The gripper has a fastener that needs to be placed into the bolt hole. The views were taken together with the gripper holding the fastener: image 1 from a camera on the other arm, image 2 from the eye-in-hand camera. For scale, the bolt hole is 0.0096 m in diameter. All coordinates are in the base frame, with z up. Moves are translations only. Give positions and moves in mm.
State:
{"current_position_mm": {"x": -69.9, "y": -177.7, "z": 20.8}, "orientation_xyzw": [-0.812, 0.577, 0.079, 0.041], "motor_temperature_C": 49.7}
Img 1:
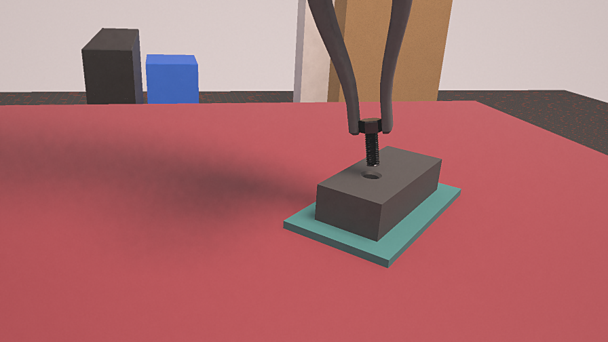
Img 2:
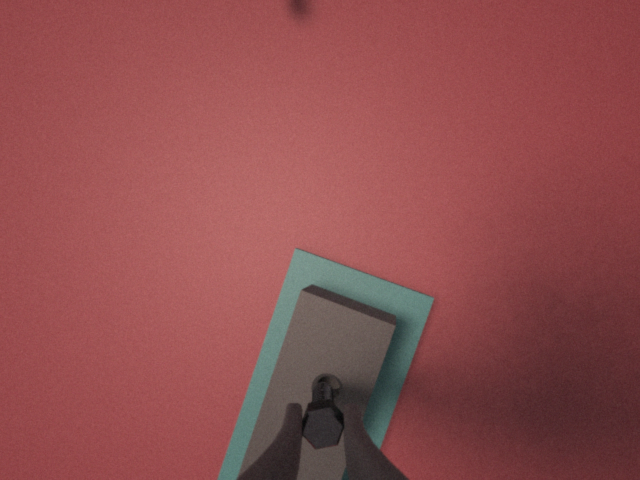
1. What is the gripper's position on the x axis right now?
-69.9
